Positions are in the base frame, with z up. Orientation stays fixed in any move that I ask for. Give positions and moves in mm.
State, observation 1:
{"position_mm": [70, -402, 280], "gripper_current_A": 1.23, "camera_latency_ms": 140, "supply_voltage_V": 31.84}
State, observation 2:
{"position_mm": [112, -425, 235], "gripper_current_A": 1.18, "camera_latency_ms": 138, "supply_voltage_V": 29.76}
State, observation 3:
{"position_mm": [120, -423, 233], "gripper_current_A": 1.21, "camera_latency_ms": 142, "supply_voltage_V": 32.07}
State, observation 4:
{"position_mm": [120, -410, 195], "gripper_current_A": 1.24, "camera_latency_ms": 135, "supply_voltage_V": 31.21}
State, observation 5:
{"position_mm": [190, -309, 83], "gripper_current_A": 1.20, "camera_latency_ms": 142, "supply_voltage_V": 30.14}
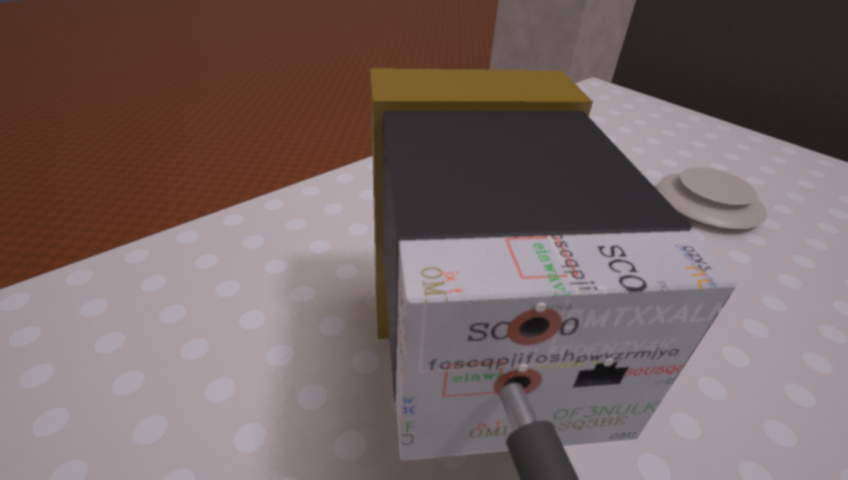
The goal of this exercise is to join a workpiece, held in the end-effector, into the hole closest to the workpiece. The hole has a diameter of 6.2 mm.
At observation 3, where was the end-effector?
[120, -423, 233]
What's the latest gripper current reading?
1.20 A
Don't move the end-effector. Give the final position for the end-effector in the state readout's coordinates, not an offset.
[190, -309, 83]
